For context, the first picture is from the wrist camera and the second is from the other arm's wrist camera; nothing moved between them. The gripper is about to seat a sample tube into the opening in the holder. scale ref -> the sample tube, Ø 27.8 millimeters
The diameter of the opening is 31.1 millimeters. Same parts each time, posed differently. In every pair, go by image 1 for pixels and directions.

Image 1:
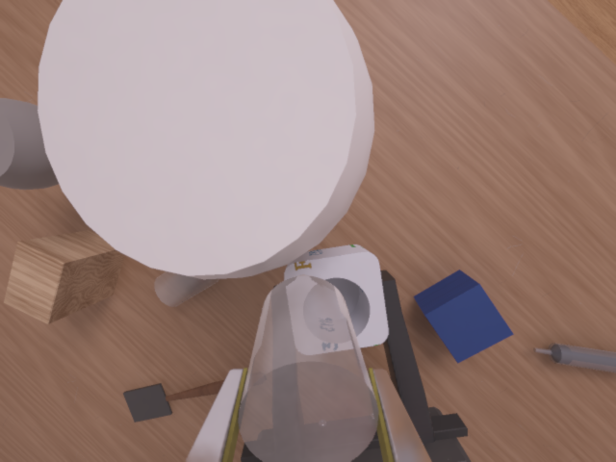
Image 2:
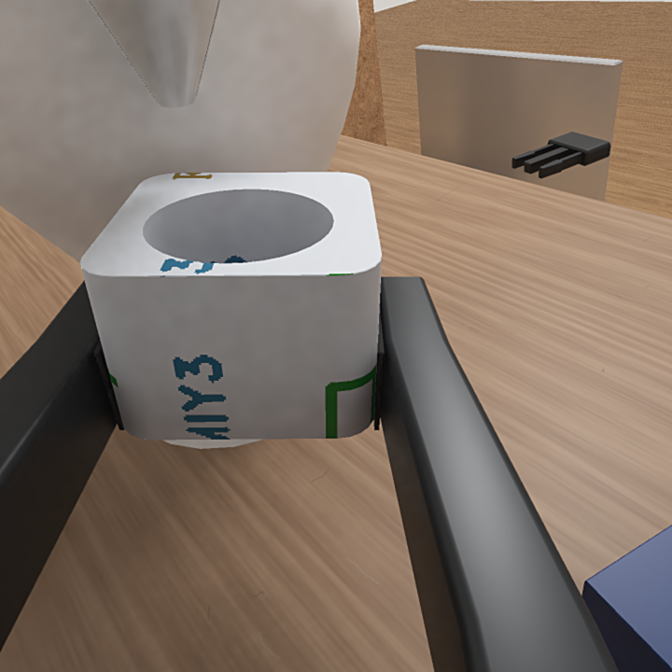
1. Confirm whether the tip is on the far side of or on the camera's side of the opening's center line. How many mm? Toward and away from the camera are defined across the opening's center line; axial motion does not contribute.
19.1 mm to the camera's side

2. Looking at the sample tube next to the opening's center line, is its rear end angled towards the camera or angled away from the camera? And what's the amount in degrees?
11° away

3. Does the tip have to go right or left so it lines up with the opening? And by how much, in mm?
12.3 mm right

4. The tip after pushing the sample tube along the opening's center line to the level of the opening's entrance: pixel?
[304, 274]

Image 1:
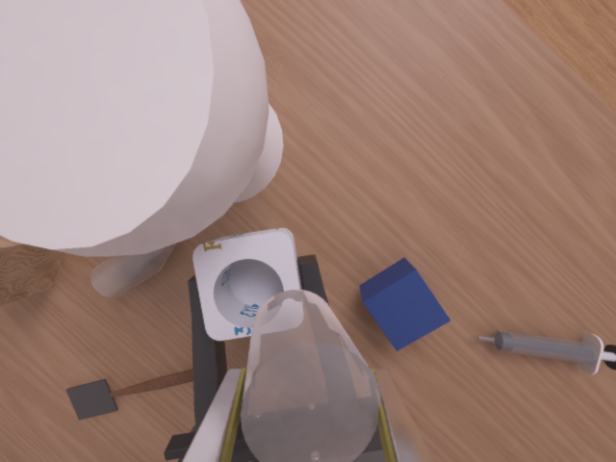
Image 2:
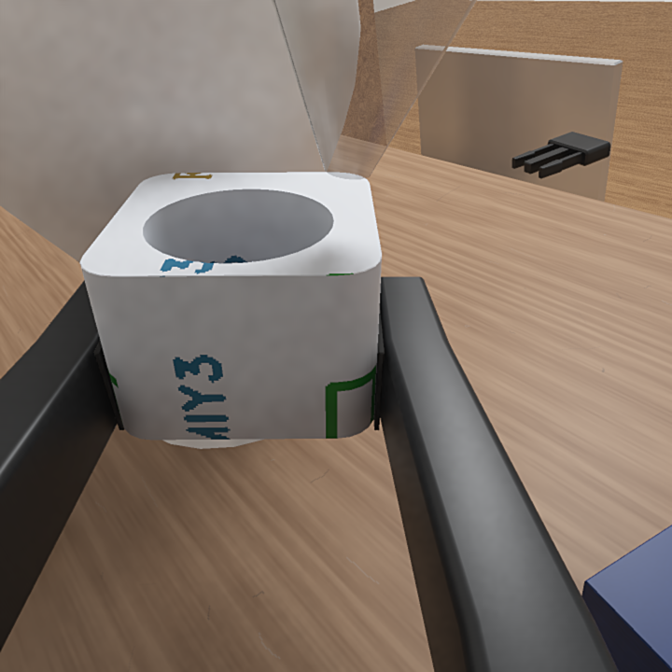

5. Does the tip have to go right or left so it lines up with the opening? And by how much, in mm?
18.1 mm left

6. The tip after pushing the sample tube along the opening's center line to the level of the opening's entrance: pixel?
[290, 299]

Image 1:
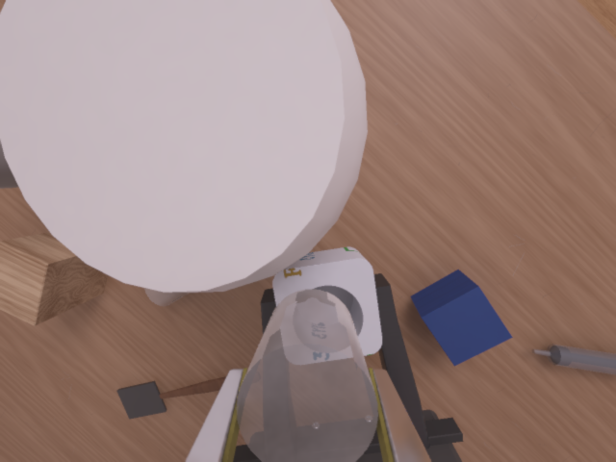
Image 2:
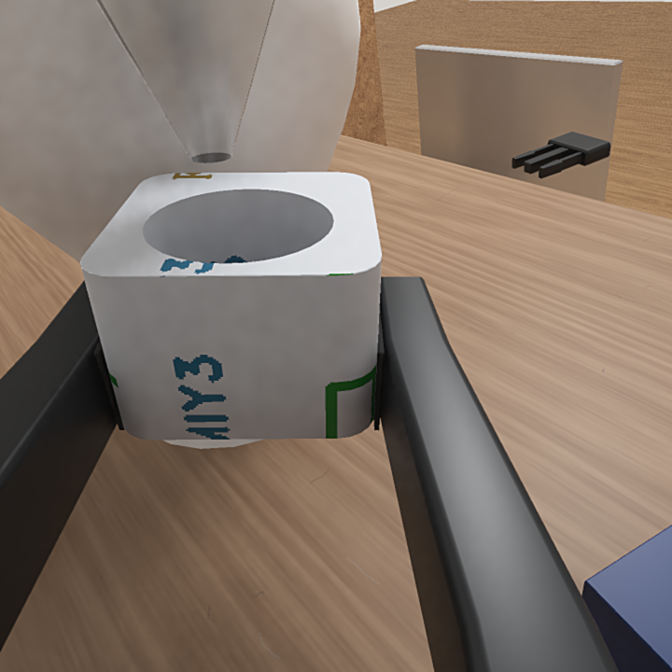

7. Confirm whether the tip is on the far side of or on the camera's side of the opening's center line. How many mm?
9.8 mm to the camera's side

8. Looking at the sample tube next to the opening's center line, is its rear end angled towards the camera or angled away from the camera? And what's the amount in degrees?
2° towards

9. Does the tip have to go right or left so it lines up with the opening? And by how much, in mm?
5.9 mm right

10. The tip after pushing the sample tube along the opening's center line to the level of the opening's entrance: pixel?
[312, 299]
